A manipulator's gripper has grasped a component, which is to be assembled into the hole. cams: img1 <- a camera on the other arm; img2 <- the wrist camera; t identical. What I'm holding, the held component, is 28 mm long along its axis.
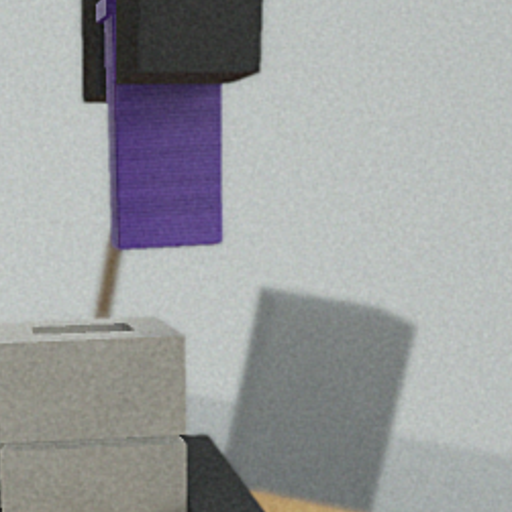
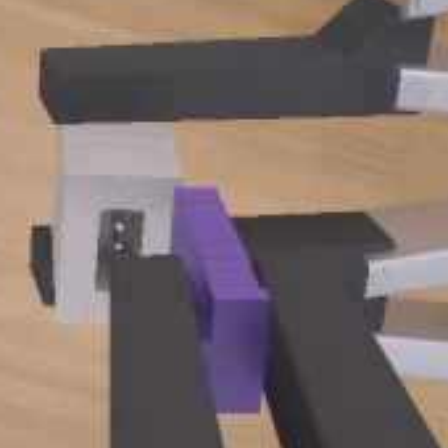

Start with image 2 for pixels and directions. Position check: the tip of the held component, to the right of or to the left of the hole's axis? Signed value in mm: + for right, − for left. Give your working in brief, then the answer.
Tip at (191, 229), hole at (119, 251)
Gap along the axis ≈ 10.7 mm
Pushed straight in, it lands at (180, 193)
Its miss has a component of 73.0 px right
Scale that way ≈ 7.39 px/mm
Offset = 73.0 / 7.39 = 9.9 mm
Answer: 9.9

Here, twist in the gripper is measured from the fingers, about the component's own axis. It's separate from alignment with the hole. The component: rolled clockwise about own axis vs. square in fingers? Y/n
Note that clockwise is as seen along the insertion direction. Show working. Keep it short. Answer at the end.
Across its tip, its midline runs from (170, 229) to (213, 229)
Square in the fingers, that would run from (170, 231) to (213, 228)
So it's rolled about 5° clockwise
Answer: Yes

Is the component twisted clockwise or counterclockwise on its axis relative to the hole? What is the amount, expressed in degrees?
1° counterclockwise

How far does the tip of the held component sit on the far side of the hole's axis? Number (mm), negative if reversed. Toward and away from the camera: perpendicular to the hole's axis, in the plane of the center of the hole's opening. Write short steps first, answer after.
Image 2: tip at (191, 229), hole at (119, 251)
Image 1: tip at (165, 245), hole at (81, 328)
Let g be the gap along the axis, d the offset away from image 2's camera, and s the offset to the right in image 2
s ≈ 9.9 mm
In image 2 it looks -1.2 mm out along the axis: 0.47 g + 0.88 d - 0.06 s = -1.2
In image 1 it looks 9.5 mm out along the axis: 0.99 g - 0.07 d - 0.15 s = 9.5
Solving: g = 10.6 mm, d = -6.4 mm
Answer: -6.4

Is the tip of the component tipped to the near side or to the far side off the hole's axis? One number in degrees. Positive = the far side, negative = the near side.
-2
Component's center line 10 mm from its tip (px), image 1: (164, 158)
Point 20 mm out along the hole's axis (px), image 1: (78, 169)
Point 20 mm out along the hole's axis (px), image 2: (132, 331)
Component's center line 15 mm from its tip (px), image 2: (214, 292)
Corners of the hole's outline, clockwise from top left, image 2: (100, 209), (145, 210), (137, 293), (94, 292)
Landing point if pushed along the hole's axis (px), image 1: (166, 336)
